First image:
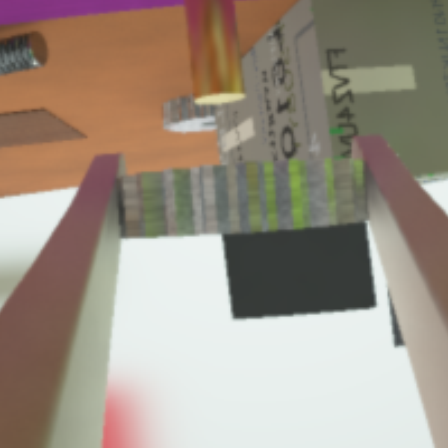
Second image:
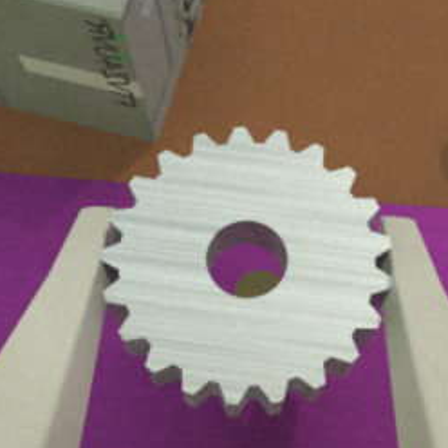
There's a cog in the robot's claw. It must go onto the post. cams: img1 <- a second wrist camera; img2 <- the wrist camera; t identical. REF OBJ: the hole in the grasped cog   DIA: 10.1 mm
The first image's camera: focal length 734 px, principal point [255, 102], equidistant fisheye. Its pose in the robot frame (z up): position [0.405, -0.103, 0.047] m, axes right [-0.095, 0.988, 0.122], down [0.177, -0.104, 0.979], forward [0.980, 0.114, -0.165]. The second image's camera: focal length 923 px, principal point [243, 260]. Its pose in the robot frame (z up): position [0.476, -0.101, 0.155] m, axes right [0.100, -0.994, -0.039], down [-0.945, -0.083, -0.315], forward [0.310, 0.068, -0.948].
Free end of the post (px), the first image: [220, 98]
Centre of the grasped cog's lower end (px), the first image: [240, 171]
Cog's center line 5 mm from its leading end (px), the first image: [242, 205]
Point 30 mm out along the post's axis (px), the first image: [244, 299]
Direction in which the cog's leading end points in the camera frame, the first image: [-0.08, -0.98, 0.16]
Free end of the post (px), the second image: [260, 295]
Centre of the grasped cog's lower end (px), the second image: [246, 280]
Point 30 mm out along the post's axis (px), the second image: [255, 221]
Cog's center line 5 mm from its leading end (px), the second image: [246, 268]
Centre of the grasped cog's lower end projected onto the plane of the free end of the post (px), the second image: [249, 303]
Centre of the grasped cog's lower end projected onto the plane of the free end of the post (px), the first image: [231, 96]
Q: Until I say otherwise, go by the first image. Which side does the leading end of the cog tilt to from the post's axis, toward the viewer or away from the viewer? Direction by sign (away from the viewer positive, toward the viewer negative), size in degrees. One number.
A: -1
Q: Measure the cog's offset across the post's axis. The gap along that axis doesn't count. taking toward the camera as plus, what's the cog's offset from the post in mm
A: +1.2 mm
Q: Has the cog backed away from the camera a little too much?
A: No
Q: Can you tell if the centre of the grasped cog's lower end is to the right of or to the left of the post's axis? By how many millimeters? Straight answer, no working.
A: 1.7 mm right
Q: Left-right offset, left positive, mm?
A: -1.7 mm
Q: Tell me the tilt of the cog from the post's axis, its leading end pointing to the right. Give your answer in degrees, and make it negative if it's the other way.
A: 3
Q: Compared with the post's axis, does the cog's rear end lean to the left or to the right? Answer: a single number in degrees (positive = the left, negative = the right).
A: 3
